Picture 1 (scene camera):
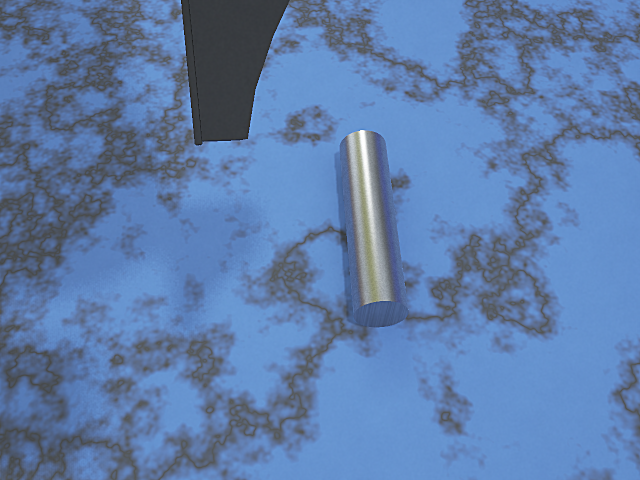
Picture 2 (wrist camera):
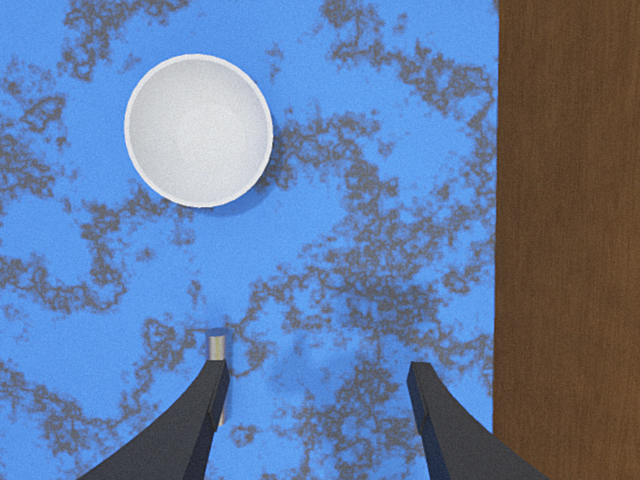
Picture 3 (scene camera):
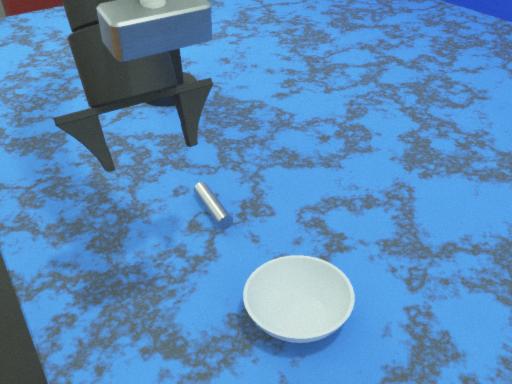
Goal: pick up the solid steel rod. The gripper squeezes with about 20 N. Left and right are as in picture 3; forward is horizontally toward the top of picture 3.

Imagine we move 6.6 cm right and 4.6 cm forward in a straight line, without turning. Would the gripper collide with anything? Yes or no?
No
